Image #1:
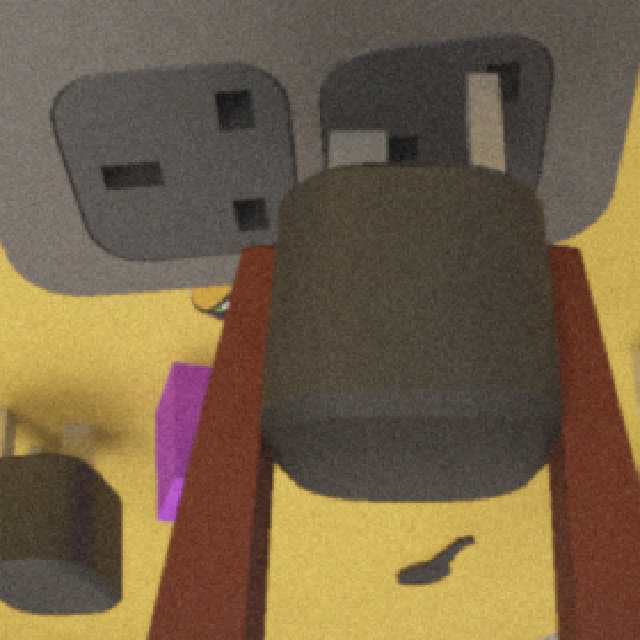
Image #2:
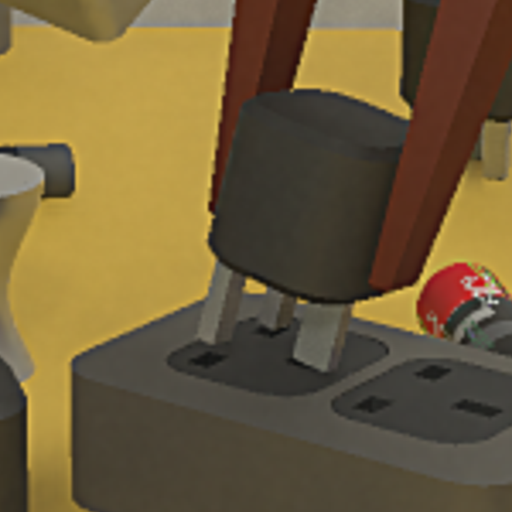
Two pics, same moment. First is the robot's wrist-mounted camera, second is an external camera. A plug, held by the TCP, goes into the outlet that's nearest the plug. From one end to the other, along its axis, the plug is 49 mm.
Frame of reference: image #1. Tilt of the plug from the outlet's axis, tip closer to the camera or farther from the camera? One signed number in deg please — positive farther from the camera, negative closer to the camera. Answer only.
-7
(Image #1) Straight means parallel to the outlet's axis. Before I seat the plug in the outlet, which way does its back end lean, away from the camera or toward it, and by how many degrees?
Away from the camera, by 7 degrees.
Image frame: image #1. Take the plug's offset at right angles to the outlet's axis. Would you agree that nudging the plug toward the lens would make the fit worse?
Yes
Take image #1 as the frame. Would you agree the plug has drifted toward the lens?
Yes
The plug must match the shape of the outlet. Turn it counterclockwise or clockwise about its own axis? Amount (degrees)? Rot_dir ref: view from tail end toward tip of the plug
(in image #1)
clockwise, 1°
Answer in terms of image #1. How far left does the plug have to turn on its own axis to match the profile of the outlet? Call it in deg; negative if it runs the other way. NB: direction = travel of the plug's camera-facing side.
-1
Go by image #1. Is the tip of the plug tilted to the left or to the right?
The tip is tilted to the right.
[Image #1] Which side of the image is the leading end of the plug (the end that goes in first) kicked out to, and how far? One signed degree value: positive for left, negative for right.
-11°
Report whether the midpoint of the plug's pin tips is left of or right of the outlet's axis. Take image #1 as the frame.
left
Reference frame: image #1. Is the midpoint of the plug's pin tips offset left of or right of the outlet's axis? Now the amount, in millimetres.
left, 3 mm
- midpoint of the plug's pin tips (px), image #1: [411, 137]
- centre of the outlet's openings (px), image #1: [437, 145]
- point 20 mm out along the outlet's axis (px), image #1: [465, 243]
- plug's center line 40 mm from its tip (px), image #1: [411, 396]
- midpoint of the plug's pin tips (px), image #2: [282, 351]
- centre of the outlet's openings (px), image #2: [279, 354]
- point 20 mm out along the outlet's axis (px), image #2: [281, 260]
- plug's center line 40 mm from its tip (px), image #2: [333, 161]
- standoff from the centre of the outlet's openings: 4 mm
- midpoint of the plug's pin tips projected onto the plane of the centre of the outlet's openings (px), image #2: [282, 368]
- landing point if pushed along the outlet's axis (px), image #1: [407, 121]
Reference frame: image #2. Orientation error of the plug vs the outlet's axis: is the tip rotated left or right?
left
